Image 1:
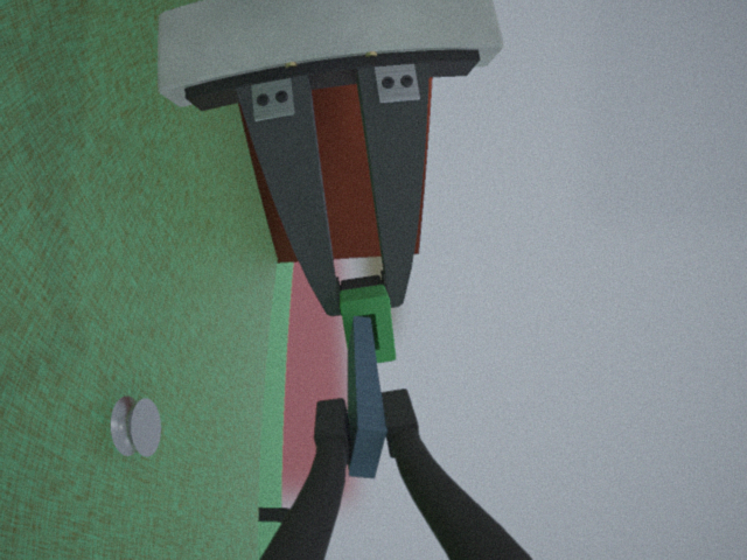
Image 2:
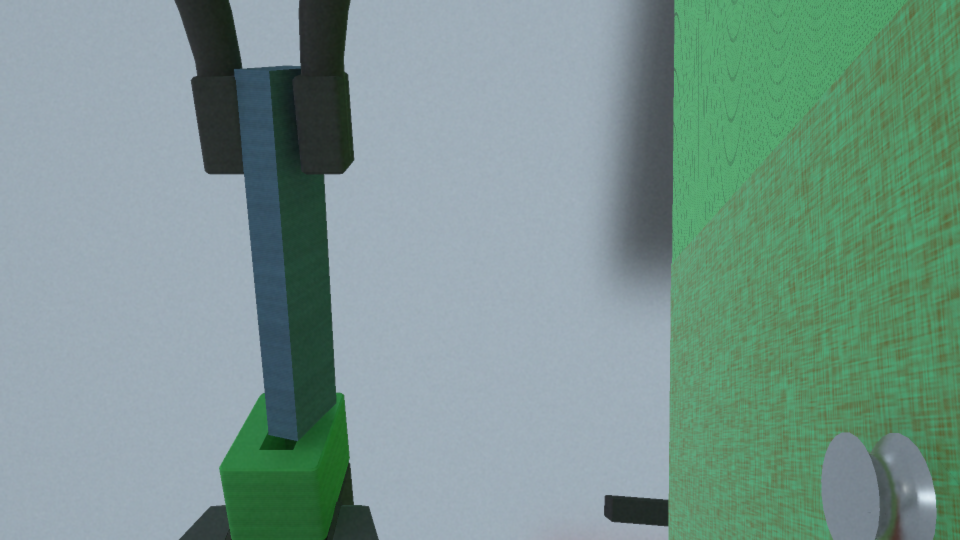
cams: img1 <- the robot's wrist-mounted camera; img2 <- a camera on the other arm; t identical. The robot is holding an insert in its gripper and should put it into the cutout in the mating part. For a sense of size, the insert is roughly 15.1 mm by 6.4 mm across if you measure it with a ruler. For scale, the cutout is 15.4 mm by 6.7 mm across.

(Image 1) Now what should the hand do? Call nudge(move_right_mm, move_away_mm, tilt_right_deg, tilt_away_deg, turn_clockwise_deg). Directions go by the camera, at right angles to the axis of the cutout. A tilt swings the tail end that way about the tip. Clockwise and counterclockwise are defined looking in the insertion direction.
nudge(4.0, 0.9, 1, -2, -17)
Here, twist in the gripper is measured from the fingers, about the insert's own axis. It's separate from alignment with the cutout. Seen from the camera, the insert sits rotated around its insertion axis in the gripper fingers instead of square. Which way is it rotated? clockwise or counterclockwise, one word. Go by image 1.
clockwise
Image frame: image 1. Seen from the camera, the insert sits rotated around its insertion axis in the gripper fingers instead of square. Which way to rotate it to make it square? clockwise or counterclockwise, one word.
counterclockwise
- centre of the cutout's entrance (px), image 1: (369, 333)
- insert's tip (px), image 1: (358, 335)
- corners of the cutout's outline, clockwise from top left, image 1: (357, 315), (375, 313), (380, 349), (363, 352)
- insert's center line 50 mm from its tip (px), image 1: (363, 411)
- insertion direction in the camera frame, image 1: [-0.08, -0.24, 0.97]
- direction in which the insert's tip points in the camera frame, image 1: [-0.06, -0.28, 0.96]
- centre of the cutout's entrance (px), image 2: (286, 427)
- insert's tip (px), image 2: (304, 418)
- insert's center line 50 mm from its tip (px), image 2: (286, 173)
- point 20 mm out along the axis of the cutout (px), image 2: (275, 340)
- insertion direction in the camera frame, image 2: [0.00, 0.93, 0.38]
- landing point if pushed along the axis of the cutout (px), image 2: (305, 429)
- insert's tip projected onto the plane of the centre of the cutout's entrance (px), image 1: (358, 332)
